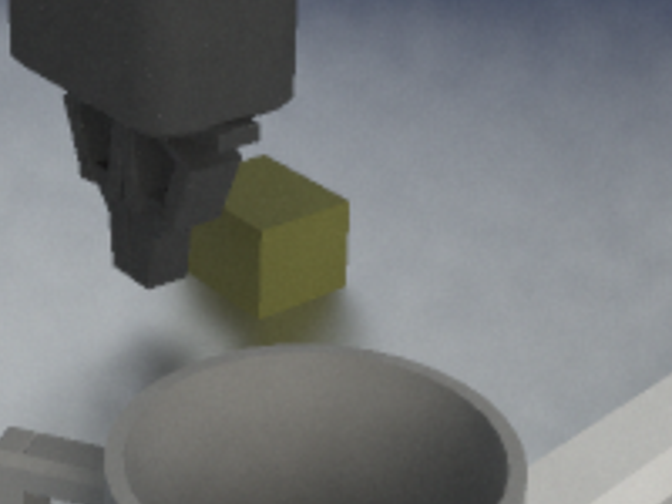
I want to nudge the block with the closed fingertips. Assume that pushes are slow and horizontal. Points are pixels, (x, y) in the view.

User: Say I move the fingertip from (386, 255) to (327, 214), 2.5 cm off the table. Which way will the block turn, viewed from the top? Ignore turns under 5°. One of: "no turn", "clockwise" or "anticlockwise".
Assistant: anticlockwise
